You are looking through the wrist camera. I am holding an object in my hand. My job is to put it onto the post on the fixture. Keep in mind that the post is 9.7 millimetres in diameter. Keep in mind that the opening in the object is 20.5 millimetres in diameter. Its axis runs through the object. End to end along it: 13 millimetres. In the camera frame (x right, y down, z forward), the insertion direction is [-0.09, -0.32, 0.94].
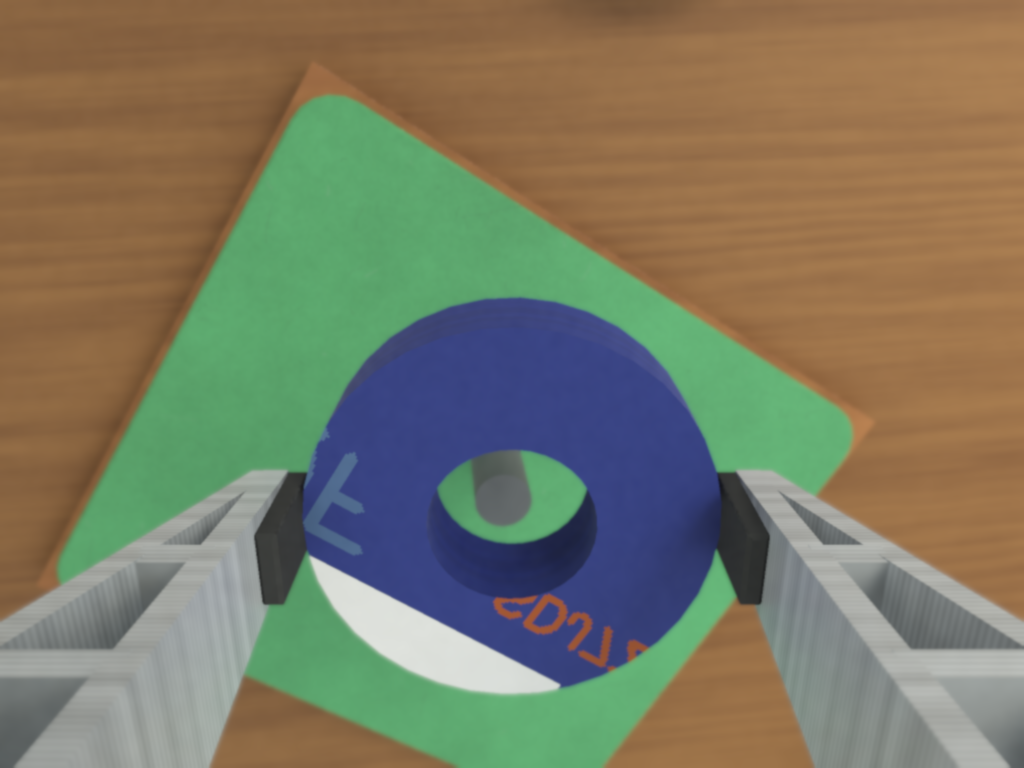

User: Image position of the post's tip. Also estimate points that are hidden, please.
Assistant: [503, 500]

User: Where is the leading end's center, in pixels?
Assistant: [511, 477]

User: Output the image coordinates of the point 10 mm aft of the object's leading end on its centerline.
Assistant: [511, 514]

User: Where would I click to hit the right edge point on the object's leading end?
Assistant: [697, 450]

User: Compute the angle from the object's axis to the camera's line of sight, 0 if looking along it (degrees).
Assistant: 28

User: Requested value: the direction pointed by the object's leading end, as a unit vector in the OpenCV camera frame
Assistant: [0.00, -0.36, 0.93]

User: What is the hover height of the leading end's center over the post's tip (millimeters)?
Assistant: 25.4

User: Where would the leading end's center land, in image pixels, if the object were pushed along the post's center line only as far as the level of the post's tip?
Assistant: [498, 411]

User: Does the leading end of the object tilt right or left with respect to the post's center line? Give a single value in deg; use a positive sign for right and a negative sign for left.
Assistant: 5

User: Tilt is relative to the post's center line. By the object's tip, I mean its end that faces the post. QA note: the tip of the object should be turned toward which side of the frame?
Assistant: Left

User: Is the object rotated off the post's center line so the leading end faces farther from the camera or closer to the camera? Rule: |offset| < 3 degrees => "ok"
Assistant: ok

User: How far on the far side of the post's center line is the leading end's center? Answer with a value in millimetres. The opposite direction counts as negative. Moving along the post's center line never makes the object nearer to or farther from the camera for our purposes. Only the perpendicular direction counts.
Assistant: -16.3

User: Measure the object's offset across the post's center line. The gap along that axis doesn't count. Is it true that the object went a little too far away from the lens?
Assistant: No
